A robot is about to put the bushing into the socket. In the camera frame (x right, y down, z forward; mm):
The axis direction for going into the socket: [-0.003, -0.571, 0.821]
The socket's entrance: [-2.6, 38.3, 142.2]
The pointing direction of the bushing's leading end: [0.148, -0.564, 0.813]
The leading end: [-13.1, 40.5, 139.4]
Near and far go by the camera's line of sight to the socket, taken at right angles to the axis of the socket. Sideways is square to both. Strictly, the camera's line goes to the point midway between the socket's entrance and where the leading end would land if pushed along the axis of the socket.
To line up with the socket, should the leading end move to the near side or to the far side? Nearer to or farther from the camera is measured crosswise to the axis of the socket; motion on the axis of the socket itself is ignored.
near side
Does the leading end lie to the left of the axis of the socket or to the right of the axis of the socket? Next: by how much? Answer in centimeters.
left, 1.0 cm
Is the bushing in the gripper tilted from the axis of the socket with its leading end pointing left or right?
right
